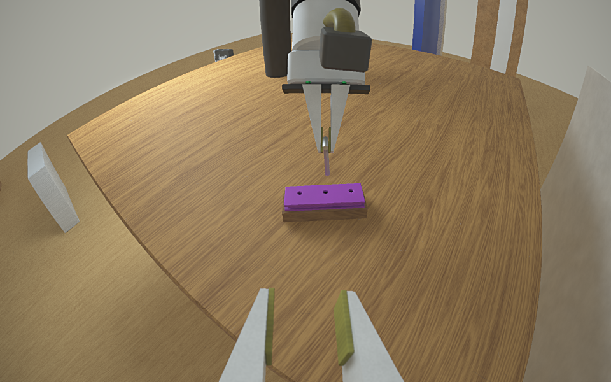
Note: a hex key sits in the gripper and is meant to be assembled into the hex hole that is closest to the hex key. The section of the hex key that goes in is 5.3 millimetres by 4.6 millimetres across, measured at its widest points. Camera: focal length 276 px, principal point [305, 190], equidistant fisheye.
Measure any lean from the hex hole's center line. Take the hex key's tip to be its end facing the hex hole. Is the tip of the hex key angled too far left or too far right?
Too far right
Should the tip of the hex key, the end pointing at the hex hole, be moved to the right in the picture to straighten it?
No
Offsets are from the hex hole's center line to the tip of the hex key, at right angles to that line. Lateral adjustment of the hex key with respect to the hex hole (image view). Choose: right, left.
Left
